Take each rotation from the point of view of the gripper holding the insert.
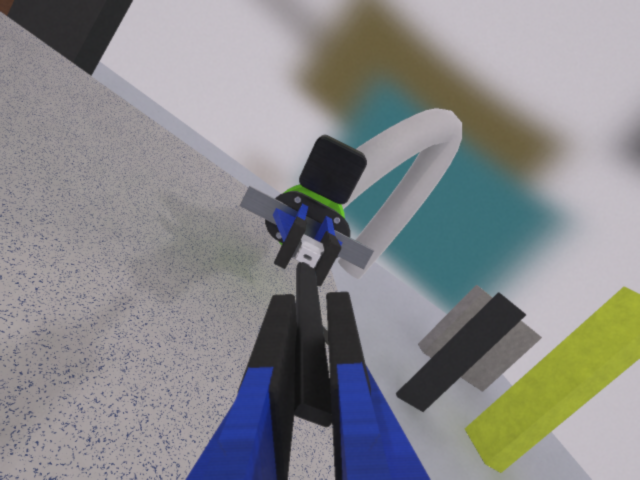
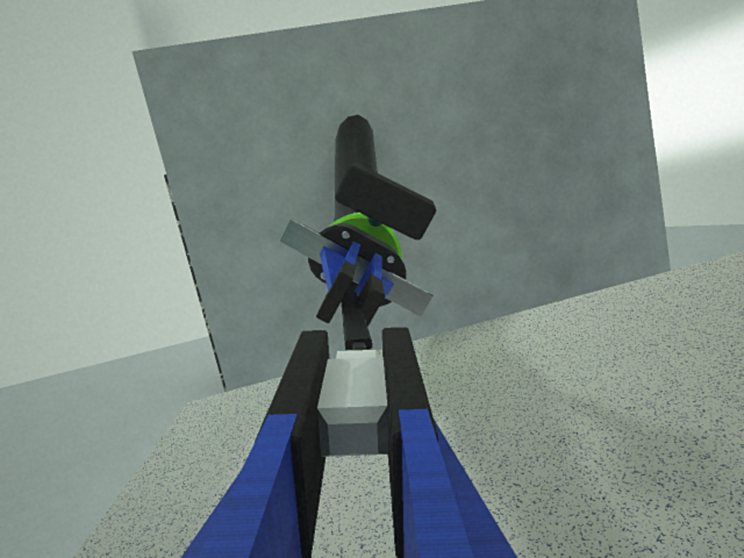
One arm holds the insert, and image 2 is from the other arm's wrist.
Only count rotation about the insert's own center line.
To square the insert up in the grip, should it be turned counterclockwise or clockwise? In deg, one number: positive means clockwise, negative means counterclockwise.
-31
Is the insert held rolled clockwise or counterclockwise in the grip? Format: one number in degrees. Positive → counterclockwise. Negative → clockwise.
-31
